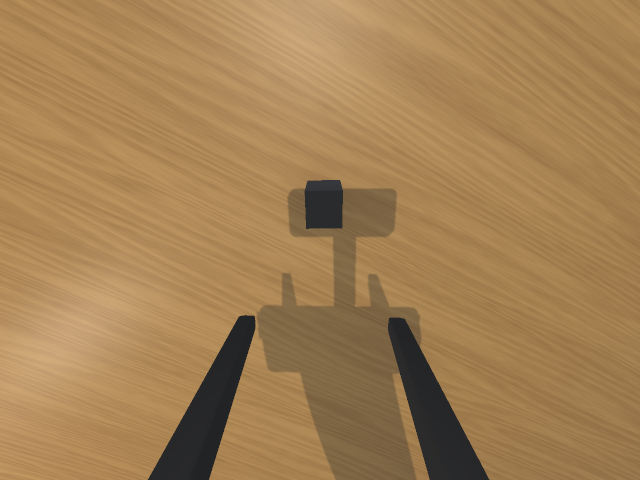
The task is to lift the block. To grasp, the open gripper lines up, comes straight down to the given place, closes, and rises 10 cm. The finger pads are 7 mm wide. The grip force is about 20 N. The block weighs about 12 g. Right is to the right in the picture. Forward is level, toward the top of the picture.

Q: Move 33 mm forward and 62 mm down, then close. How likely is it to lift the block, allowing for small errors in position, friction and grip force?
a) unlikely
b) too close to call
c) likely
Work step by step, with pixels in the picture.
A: Open fingertips: [275, 201] and [371, 202]
Their height above the table: 26 mm
Way in: clear.
The fingers overlap it by 3 mm from their tips.
Width at the pads: 20 mm
Once gripped, the pads press on it head-on.
Weight: about 12 g
Center of mass: [324, 203], 4 mm horizontally from the middle of where it's gripped
The pads can hold that.
Answer: c

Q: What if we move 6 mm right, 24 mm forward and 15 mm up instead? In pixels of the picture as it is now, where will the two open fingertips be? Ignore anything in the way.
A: [258, 288] and [423, 290]

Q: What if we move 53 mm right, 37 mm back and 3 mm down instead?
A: [379, 384] and [496, 386]

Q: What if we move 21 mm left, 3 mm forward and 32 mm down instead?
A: [227, 275] and [333, 276]

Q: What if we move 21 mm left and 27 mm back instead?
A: [212, 371] and [333, 374]
